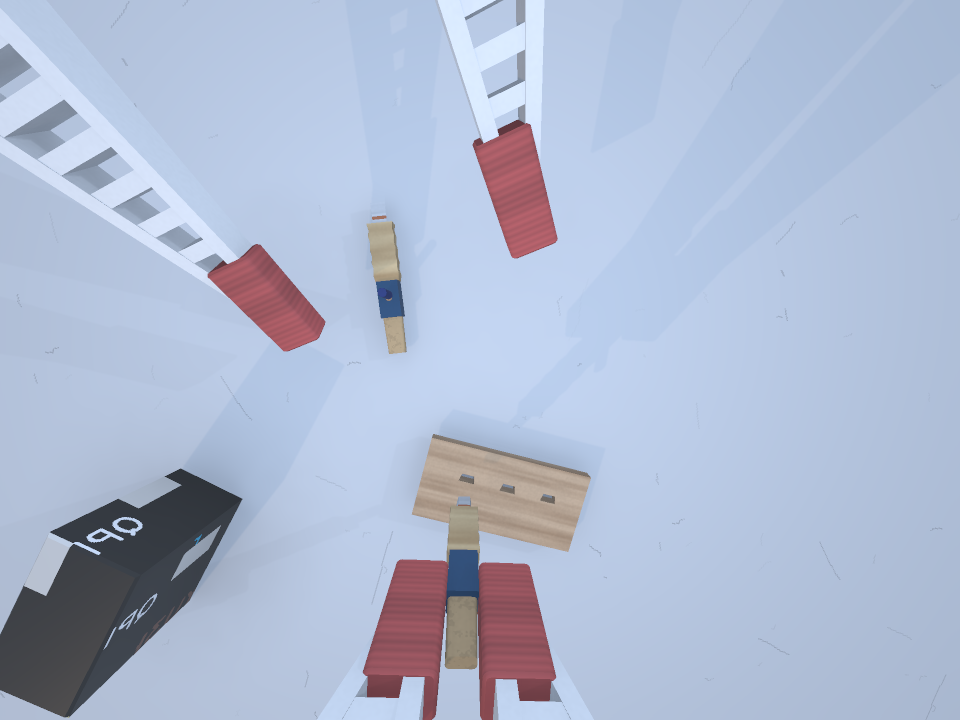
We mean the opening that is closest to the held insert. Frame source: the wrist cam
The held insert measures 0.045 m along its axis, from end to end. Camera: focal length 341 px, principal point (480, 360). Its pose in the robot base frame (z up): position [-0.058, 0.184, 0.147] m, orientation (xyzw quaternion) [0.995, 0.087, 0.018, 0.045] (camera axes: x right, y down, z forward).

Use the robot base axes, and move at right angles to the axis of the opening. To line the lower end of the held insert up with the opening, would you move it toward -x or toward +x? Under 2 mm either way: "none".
none

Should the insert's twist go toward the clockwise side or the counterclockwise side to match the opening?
clockwise

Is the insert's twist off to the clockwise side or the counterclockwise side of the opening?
counterclockwise

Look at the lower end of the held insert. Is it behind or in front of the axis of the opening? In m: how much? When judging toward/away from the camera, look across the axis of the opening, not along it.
Behind, 0.003 m

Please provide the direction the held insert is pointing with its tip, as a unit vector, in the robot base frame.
[-0.02, 0.10, -1.00]

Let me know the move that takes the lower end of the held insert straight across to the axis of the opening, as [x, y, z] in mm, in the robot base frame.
[0.3, 2.9, 0.0]

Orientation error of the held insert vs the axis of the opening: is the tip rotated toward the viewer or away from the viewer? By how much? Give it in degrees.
Toward, 6°

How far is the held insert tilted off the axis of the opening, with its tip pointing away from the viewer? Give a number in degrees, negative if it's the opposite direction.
-6

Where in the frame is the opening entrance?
(467, 478)

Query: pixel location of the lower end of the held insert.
(464, 499)

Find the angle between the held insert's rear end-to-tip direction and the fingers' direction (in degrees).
5°

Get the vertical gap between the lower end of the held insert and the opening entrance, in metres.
0.007 m

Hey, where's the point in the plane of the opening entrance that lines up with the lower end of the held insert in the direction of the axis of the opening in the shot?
(464, 487)
